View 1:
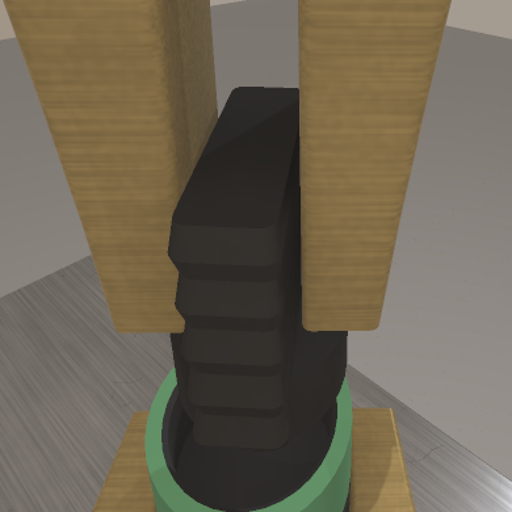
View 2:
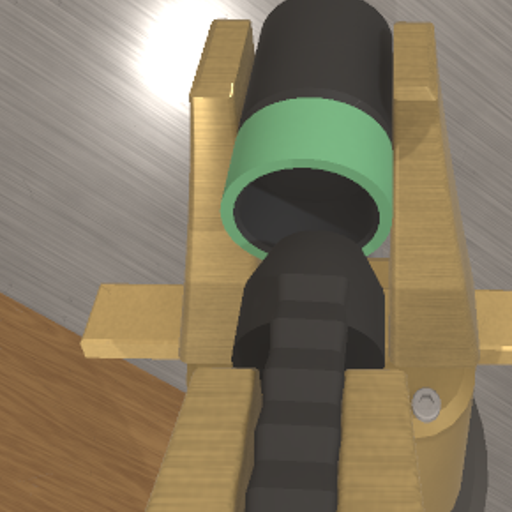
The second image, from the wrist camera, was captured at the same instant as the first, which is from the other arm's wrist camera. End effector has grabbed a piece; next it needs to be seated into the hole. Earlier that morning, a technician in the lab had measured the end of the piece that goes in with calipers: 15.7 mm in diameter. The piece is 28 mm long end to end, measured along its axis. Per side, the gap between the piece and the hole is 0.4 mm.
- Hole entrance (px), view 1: [251, 411]
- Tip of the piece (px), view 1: [265, 390]
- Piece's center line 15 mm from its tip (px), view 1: [258, 273]
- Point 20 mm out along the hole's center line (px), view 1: [239, 264]
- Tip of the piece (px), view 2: [317, 261]
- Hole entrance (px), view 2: [306, 217]
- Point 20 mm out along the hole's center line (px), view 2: [285, 399]
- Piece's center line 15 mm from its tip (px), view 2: [304, 403]
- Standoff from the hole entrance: 4.9 mm
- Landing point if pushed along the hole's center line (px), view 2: [321, 223]
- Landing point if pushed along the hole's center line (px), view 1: [267, 422]
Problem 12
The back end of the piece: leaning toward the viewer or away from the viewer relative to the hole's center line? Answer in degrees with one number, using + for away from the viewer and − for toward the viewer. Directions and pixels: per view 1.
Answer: 1
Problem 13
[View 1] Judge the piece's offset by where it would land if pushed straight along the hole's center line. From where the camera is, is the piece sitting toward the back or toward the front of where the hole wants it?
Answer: front
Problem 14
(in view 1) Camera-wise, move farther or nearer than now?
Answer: Farther
